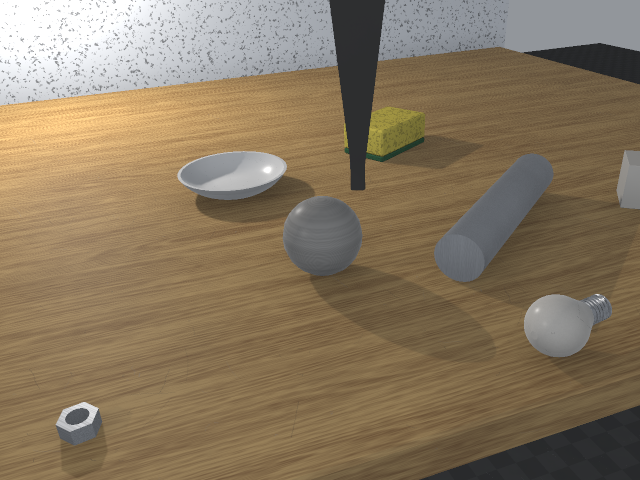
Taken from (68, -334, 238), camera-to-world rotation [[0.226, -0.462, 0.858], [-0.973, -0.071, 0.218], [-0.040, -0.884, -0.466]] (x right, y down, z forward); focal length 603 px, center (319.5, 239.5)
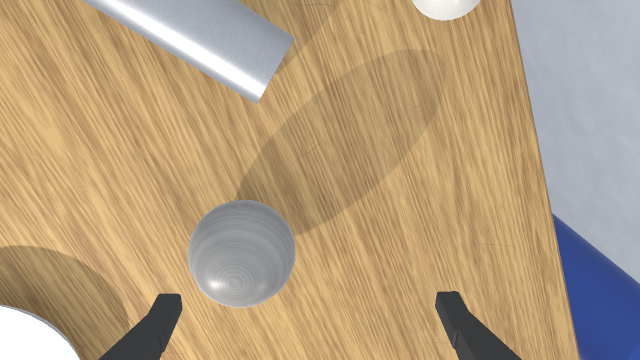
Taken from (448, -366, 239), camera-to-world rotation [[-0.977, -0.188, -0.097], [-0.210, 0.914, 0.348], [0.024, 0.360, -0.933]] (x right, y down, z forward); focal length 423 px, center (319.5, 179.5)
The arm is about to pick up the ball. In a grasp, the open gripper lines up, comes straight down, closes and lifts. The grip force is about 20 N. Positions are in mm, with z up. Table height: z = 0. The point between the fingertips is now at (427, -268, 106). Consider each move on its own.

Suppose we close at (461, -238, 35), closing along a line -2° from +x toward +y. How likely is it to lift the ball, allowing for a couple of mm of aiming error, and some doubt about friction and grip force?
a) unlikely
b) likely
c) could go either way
b

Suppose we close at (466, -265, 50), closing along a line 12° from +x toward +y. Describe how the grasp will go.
The fingers miss it, and close on air.

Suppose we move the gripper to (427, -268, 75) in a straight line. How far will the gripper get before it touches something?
All the way
